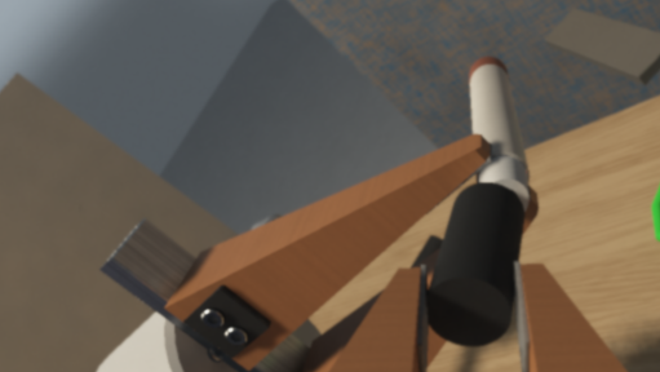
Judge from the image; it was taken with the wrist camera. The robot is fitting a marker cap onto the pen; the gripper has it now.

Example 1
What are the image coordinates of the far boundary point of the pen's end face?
(509, 223)
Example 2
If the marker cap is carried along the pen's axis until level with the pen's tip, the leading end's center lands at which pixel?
(487, 202)
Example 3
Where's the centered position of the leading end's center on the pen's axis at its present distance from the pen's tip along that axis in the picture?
(509, 227)
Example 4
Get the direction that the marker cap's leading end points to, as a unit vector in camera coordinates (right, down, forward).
[0.12, -0.57, 0.81]
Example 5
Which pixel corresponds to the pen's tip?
(508, 216)
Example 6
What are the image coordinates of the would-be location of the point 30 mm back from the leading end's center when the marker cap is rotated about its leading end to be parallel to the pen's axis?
(494, 281)
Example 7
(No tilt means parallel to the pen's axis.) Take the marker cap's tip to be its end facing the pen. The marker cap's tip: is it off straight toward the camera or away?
Toward, by 4°.
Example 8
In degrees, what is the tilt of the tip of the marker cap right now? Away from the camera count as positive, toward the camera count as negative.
-4°
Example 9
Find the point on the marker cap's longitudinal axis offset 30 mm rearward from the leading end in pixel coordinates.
(471, 293)
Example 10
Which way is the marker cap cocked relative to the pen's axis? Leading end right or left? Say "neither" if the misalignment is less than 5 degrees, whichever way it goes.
Right
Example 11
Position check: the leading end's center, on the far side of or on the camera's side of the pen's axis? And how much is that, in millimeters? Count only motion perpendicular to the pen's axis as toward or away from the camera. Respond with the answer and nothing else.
Camera's side, 4 mm
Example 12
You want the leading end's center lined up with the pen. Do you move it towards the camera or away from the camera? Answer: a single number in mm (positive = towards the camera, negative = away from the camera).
-4
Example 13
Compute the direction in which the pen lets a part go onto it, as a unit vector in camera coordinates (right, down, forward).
[-0.02, -0.50, 0.87]
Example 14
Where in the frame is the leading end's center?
(488, 213)
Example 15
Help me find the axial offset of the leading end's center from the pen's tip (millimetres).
6 mm
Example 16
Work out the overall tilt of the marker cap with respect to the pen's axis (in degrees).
10 degrees
